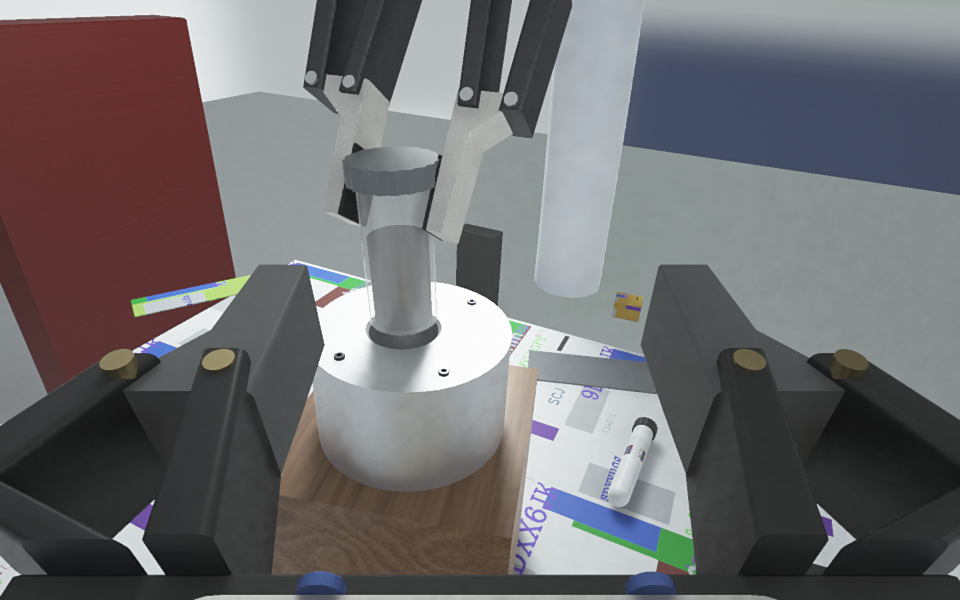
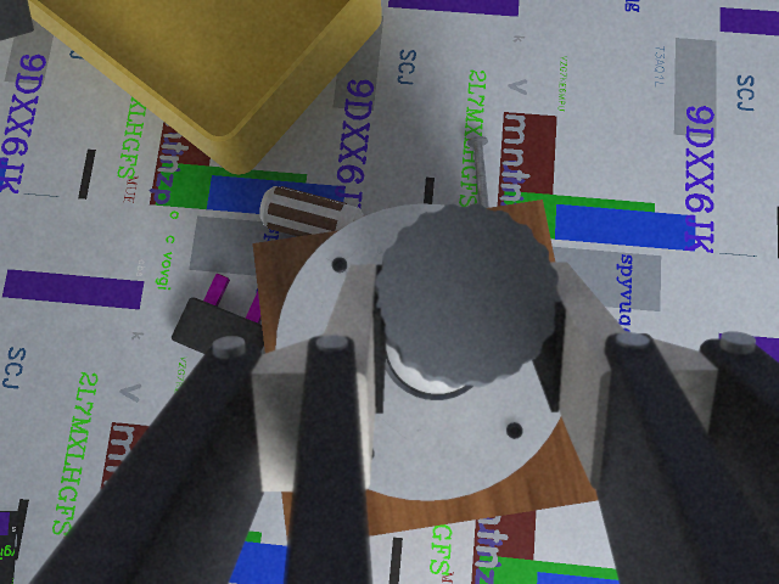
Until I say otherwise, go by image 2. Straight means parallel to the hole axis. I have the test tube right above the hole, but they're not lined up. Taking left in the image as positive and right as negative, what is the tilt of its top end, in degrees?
-3°
